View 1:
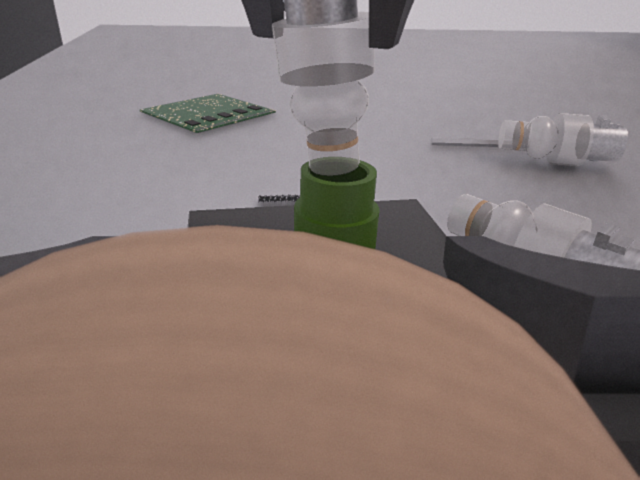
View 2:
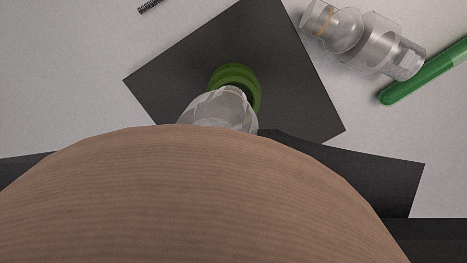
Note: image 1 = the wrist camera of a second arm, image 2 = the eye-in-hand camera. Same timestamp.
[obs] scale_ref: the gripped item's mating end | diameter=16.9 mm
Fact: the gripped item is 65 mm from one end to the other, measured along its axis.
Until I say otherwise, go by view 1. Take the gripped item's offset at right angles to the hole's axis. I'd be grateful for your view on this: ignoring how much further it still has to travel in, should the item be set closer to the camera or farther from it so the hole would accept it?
closer

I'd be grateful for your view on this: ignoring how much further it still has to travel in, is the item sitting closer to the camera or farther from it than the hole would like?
farther
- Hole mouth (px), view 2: (233, 102)
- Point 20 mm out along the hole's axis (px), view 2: (233, 115)
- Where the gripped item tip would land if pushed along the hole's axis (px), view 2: (230, 101)
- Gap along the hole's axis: 1.1 mm
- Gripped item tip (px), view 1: (334, 165)
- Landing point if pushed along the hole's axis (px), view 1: (334, 168)

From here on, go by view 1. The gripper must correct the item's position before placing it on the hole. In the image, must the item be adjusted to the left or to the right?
To the right

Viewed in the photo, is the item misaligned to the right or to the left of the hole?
Left
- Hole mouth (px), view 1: (338, 170)
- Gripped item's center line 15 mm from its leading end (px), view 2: (225, 113)
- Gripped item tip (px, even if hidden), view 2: (230, 101)
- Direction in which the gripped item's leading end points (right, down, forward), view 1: [0.09, 0.85, 0.51]
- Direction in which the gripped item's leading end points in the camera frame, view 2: [0.11, -0.42, 0.90]
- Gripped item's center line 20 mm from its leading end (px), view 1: (329, 106)

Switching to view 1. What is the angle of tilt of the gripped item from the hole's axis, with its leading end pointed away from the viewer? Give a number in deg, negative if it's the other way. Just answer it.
1
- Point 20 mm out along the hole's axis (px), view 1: (342, 110)
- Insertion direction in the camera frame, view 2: [0.00, -0.37, 0.93]

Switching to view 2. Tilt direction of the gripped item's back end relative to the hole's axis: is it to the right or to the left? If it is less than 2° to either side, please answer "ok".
Left

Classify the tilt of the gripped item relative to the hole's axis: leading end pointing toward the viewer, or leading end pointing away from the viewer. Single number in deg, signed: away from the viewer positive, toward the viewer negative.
-3

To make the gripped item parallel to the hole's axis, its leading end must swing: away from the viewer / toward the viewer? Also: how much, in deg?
3° away

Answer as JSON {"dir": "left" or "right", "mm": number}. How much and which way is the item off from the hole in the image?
{"dir": "left", "mm": 1.8}

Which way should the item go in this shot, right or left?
It should go right.
